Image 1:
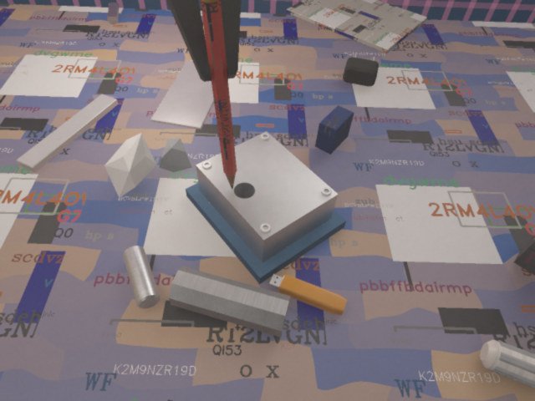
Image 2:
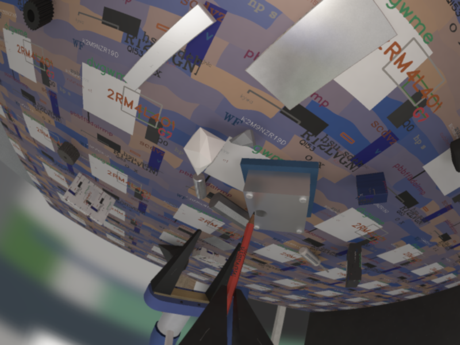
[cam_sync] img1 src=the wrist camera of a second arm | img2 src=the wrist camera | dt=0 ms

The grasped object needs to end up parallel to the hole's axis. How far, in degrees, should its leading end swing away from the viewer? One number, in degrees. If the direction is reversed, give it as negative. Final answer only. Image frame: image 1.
0
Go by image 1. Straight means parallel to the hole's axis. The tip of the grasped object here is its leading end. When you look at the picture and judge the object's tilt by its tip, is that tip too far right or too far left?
The tip is too far right.
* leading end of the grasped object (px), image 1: x=232, y=188
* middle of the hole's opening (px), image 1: x=244, y=190
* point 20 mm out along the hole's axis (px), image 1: x=244, y=168
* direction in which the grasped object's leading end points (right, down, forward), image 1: [0.02, 0.62, 0.78]
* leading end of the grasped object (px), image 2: x=254, y=211
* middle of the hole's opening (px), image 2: x=260, y=213
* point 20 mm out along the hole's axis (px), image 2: x=257, y=230
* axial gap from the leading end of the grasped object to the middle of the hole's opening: 1 mm
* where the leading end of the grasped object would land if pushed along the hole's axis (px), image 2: x=254, y=210
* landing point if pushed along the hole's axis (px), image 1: x=232, y=190
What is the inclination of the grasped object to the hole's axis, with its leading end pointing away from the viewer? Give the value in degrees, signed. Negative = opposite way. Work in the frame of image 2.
1
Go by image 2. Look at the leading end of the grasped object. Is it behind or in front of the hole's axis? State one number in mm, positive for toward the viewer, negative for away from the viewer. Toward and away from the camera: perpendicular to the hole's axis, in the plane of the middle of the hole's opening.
3
